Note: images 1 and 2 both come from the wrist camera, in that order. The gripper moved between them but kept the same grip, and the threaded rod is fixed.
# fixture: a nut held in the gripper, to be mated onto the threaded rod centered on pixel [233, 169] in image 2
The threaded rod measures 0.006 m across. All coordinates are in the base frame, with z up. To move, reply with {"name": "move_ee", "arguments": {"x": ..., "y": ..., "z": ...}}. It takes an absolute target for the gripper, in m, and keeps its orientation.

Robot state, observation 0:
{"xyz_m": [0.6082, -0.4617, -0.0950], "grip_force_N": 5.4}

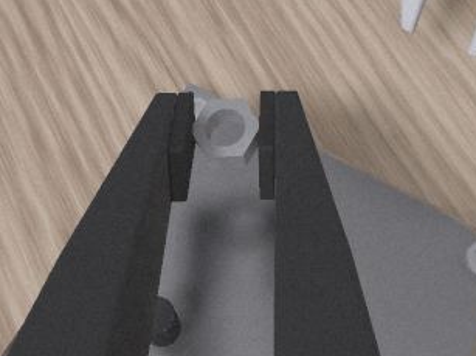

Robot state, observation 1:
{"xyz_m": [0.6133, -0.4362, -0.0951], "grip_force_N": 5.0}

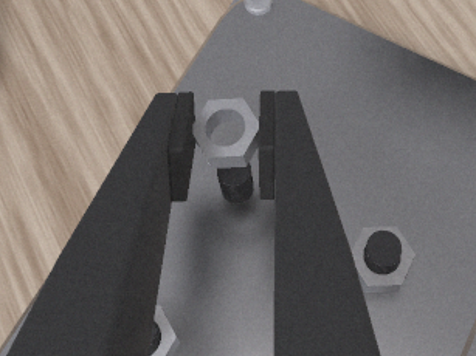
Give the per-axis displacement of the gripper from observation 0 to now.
[0.0051, 0.0255, -0.0001]

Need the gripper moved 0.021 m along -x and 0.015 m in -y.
{"name": "move_ee", "arguments": {"x": 0.5923, "y": -0.4512, "z": -0.0951}}
